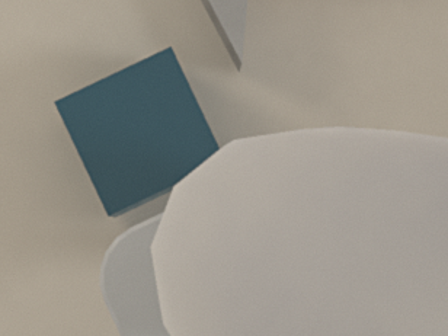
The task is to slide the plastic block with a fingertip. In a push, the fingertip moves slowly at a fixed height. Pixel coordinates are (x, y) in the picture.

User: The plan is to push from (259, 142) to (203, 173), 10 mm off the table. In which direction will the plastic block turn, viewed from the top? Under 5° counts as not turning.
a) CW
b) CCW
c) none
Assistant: a
